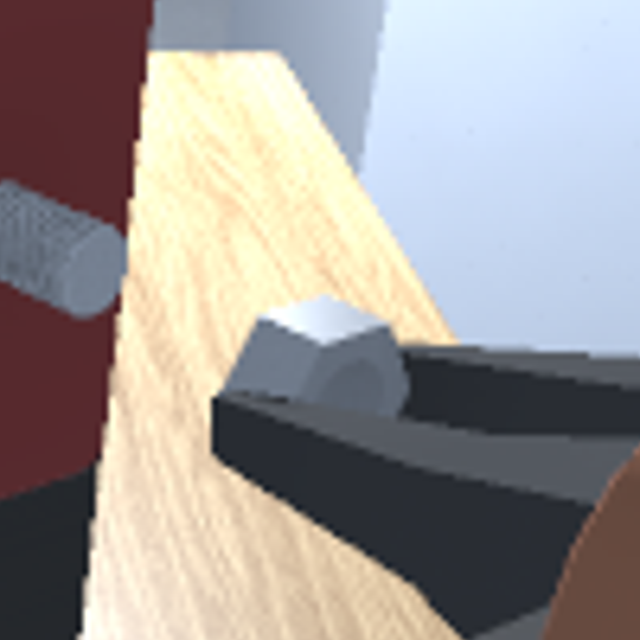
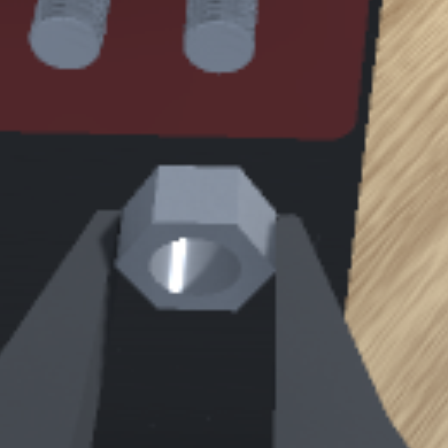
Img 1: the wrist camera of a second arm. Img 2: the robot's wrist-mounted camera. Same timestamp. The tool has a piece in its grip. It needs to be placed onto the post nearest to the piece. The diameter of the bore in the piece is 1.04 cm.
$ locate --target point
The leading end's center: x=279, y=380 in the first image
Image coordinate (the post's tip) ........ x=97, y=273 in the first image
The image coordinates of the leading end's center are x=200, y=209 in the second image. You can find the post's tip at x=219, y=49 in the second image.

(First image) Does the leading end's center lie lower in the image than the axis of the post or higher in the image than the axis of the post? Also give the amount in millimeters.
2.1 mm lower
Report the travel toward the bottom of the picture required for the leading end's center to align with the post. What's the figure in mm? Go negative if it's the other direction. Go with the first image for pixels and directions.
-2.1
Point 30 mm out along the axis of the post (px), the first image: x=316, y=372
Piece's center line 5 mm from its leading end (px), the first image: x=317, y=398
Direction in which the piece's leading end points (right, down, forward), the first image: [-0.59, -0.42, 0.68]
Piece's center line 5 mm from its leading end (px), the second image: x=197, y=243
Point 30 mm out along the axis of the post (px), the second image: x=208, y=222
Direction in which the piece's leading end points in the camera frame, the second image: [0.01, -0.64, 0.77]
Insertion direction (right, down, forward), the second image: [0.00, -0.64, 0.77]
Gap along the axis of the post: 26.6 mm
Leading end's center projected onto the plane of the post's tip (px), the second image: x=210, y=58
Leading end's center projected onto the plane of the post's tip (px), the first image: x=88, y=291
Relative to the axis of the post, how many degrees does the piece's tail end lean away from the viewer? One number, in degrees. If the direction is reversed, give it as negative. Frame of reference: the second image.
0
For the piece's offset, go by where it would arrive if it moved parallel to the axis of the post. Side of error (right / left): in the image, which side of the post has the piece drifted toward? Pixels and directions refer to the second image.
Left
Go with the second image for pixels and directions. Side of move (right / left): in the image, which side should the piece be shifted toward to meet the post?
Right
